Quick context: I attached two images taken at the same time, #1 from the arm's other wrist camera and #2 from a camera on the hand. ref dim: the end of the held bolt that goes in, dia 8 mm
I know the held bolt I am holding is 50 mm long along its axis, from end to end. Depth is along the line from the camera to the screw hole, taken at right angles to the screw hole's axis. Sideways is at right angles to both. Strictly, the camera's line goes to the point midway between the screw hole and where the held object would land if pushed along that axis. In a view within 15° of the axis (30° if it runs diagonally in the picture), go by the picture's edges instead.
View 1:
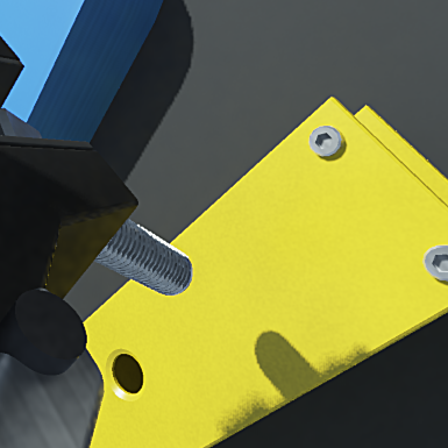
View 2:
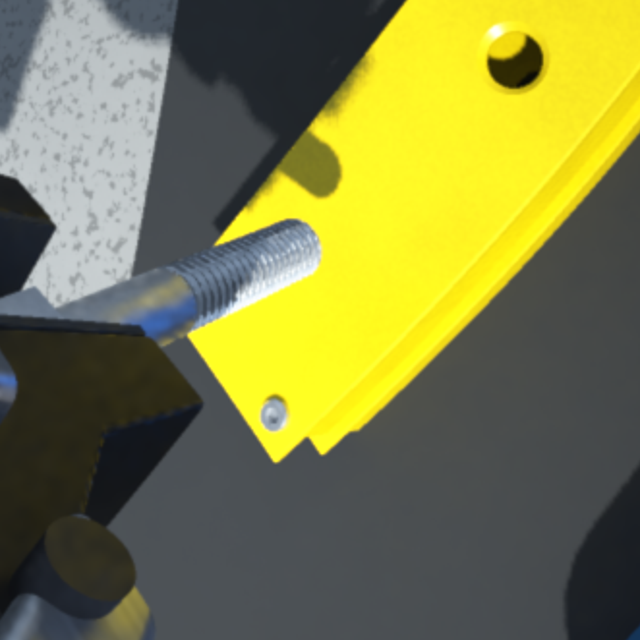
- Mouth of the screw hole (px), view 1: [125, 374]
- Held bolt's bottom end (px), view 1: [172, 273]
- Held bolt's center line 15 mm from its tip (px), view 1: [127, 248]
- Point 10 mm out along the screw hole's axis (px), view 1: [96, 384]
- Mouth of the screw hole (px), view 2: [512, 57]
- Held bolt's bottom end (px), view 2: [297, 246]
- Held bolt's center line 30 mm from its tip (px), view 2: [139, 315]
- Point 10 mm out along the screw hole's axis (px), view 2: [493, 31]
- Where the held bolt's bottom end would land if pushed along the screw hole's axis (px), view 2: [366, 267]
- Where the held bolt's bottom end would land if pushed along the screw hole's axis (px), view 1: [236, 263]

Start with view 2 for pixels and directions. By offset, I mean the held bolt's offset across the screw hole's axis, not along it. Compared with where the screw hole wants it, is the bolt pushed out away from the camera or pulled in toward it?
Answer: Pushed out

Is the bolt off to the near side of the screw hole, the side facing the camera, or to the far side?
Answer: far

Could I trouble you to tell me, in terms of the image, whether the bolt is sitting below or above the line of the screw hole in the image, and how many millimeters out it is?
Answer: Below, 39.4 mm

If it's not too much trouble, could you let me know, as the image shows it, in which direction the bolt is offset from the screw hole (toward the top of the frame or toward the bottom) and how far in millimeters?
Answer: Toward the bottom of the frame, 39.4 mm

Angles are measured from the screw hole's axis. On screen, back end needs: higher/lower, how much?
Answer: Higher, 19.2°
